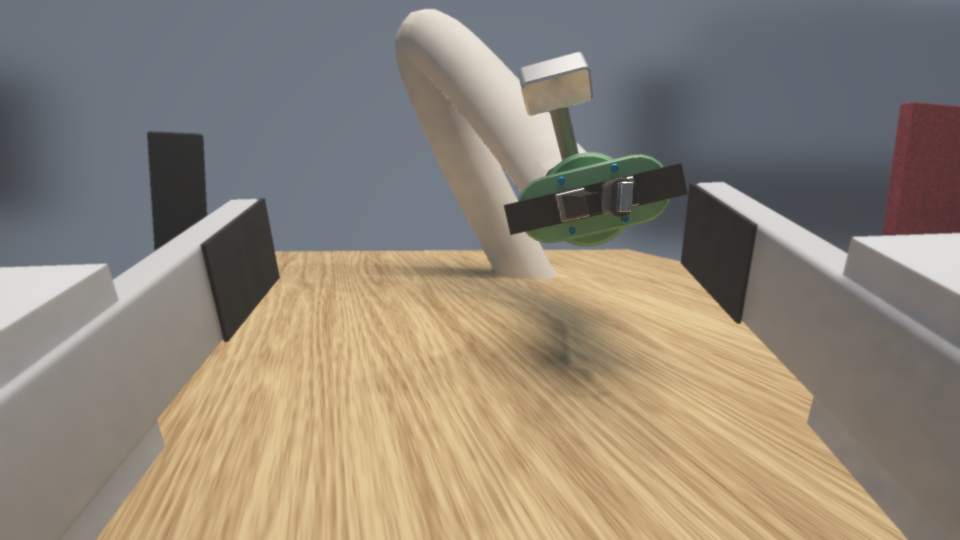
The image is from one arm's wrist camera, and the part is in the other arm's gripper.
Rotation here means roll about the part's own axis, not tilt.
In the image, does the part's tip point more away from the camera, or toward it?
toward
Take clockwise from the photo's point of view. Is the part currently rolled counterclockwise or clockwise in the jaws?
clockwise
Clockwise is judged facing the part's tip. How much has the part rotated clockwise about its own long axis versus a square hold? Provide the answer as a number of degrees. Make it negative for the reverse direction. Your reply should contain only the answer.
16
